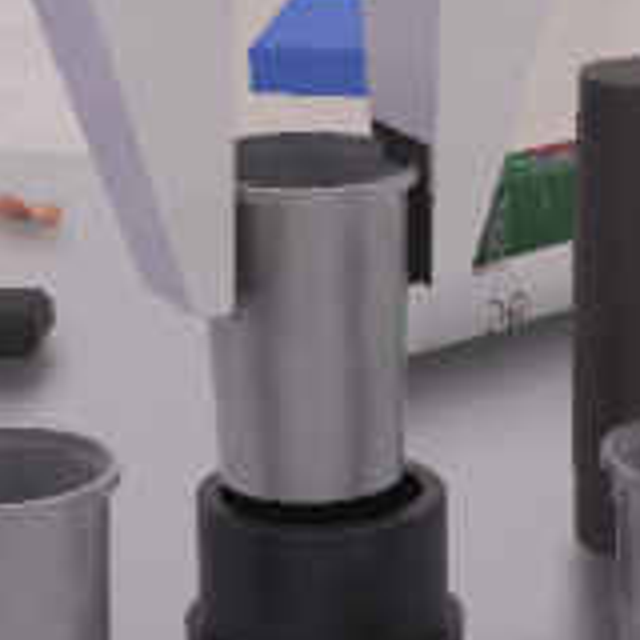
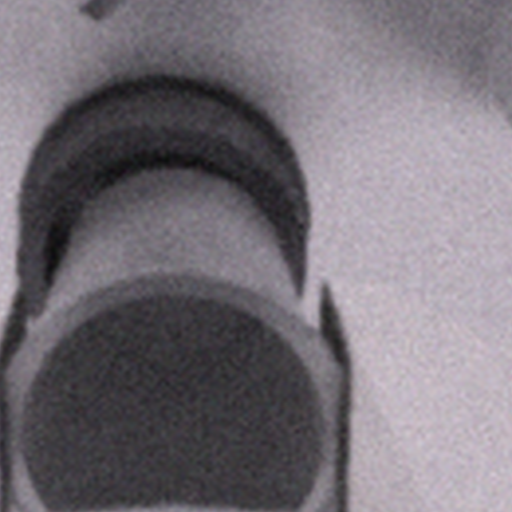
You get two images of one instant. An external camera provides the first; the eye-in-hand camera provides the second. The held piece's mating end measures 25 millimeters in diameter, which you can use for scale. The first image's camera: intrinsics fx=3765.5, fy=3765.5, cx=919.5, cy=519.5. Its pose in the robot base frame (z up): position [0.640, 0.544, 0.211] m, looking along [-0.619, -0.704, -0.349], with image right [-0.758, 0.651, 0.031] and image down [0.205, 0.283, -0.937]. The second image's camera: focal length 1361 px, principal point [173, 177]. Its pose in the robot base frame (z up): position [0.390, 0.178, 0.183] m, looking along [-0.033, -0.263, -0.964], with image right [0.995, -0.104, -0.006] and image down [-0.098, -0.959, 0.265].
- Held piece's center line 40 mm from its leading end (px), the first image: [303, 186]
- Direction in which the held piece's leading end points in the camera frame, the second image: [0.00, -0.27, 0.96]
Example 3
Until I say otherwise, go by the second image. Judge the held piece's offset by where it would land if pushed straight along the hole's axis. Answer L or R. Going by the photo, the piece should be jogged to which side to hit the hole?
L
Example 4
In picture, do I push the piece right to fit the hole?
No
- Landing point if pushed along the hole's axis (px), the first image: [313, 490]
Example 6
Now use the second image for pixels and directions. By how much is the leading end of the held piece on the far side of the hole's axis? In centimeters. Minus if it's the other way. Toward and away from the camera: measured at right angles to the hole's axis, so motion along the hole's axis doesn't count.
-0.02
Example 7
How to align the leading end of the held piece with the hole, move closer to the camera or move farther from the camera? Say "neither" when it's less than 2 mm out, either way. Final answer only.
neither
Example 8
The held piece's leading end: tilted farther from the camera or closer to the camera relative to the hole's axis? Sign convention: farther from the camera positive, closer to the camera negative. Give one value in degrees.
0
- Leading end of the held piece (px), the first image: [312, 470]
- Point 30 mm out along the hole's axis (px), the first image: [316, 278]
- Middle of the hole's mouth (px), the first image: [321, 488]
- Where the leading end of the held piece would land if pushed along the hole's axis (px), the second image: [173, 265]
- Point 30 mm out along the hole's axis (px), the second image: [157, 370]
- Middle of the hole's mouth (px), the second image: [161, 266]
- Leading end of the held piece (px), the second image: [173, 273]
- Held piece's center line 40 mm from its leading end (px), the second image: [173, 428]
